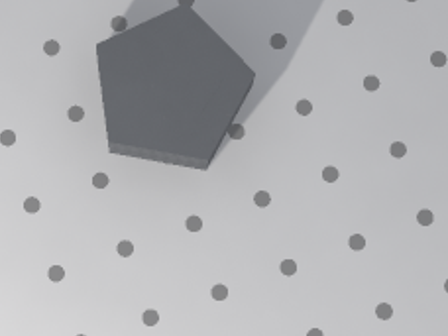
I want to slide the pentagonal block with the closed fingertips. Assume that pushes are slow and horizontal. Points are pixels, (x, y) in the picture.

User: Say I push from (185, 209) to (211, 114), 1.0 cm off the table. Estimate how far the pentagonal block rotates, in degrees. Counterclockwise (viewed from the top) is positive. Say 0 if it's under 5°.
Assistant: 21
